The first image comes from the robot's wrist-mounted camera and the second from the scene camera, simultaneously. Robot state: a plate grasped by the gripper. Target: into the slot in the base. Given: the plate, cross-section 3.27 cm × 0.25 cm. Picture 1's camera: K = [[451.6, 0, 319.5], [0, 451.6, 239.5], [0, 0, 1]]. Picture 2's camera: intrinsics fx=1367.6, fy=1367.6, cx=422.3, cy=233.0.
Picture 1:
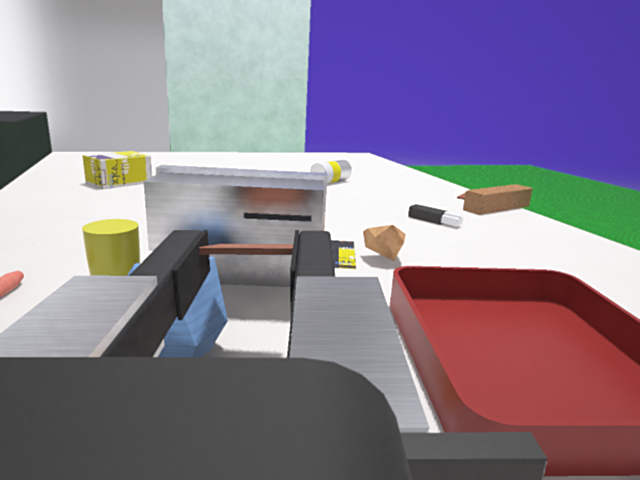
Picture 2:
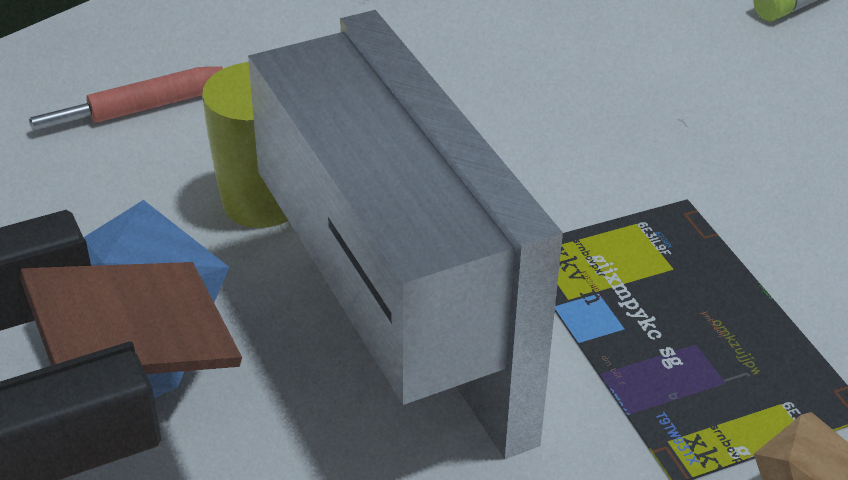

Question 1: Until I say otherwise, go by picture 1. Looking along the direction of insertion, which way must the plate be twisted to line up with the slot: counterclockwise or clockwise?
clockwise

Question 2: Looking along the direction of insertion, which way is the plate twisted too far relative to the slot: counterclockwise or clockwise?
counterclockwise

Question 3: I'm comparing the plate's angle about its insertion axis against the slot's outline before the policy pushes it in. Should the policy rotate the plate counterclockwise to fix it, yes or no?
No.

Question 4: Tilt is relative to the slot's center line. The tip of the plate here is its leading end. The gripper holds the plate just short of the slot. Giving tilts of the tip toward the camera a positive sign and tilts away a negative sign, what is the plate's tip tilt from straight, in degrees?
-16°

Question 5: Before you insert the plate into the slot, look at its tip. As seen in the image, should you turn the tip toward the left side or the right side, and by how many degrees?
The left side, 6 degrees

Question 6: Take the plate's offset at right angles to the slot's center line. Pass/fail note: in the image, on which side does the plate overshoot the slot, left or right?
Left

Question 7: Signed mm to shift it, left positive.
-3.6 mm

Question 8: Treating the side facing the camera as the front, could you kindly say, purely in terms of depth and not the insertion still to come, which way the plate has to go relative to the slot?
Toward the front

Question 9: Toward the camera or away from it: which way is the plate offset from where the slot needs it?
Away

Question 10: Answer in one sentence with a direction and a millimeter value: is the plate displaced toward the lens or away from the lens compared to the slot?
It is displaced 6.0 mm away from the lens.
